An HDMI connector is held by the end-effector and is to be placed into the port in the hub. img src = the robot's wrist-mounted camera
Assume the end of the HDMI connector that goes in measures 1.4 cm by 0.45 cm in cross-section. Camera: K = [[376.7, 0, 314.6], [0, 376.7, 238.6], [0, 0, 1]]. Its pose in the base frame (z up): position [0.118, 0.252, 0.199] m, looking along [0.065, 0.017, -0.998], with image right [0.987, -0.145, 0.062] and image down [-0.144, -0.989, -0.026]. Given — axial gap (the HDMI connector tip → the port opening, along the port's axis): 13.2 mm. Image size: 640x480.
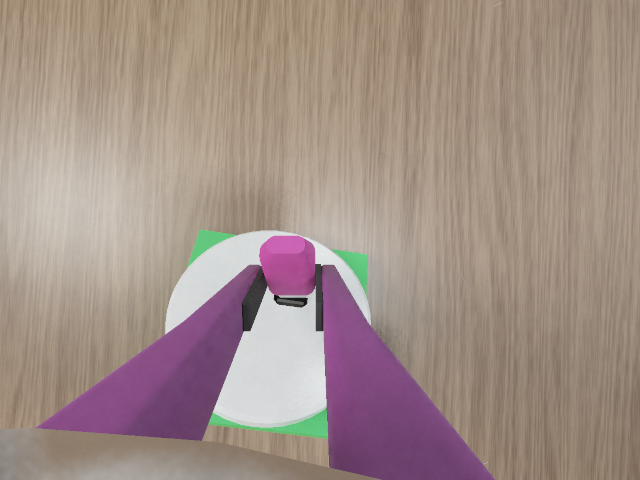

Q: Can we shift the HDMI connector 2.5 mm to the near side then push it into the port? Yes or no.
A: No. That move goes the wrong way. Tilt the HDMI connector's rear end 6.6° right and 7.8° to the far side, pivoting on its tip. Twist it 5.6° clockwise, as seen from its rear end. Move the HDMI connector 2.5 mm to the far side. Then push it straight in.
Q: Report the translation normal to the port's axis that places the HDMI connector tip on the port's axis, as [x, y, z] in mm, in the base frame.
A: [0.3, 2.1, -1.4]
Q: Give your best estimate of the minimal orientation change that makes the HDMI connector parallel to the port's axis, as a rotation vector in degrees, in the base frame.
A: [-6, 8, -4]
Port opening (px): (290, 300)
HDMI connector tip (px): (293, 292)
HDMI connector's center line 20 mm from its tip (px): (290, 272)
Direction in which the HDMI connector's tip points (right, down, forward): [0.00, 0.47, 0.88]
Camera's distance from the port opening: 16.2 cm
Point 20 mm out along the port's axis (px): (294, 278)
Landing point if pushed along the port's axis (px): (290, 306)
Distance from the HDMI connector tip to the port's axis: 2.5 mm
